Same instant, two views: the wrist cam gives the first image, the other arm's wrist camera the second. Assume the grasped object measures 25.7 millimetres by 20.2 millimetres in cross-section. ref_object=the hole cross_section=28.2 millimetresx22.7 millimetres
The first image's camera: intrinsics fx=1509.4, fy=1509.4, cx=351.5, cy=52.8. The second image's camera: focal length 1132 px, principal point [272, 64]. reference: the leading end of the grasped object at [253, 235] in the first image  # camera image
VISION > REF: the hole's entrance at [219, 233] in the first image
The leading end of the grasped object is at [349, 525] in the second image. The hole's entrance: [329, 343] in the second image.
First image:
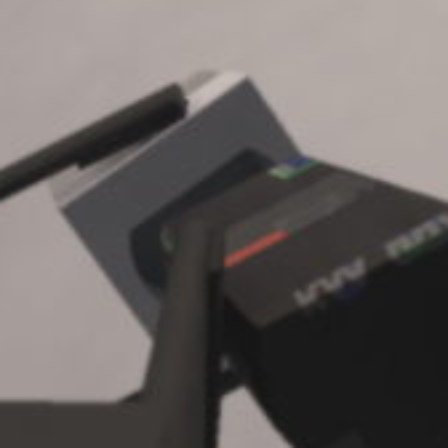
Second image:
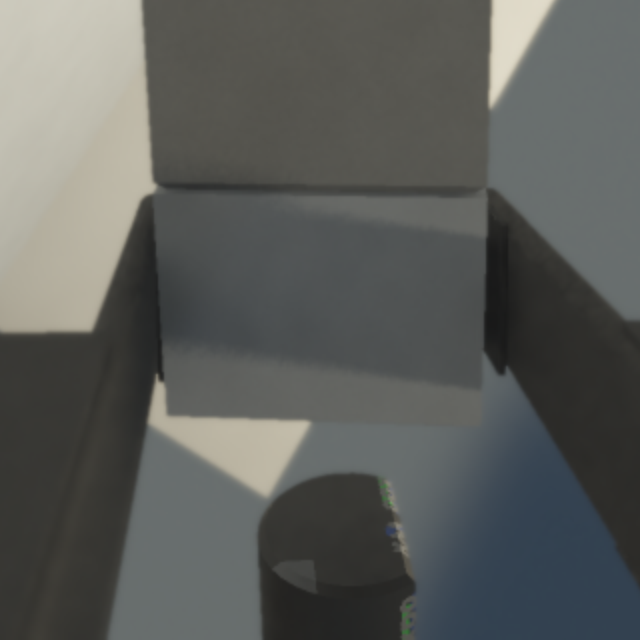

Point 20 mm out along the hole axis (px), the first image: [239, 249]
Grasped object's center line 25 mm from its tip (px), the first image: [284, 258]
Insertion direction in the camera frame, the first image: [-0.23, 0.00, 0.97]
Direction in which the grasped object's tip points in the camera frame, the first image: [-0.22, 0.01, 0.98]
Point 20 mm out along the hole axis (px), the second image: [331, 476]
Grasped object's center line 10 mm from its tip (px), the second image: [350, 585]
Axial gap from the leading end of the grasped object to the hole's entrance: 29.3 mm
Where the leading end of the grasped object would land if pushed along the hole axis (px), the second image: [347, 335]
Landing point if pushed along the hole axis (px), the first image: [222, 213]

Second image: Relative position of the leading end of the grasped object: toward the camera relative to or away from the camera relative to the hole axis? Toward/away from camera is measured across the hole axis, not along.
Away

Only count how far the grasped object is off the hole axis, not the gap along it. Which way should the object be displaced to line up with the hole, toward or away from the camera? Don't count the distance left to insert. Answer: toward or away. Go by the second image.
toward

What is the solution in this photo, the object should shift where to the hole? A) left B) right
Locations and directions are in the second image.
A

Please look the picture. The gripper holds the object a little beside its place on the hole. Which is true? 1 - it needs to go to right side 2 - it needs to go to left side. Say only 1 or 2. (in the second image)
2

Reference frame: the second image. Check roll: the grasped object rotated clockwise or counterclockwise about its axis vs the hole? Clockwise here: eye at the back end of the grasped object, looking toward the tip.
Clockwise

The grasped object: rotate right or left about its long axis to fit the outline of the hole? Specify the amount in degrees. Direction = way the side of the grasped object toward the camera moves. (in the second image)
Left, 9 deg

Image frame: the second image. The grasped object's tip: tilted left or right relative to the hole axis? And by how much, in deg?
0 deg
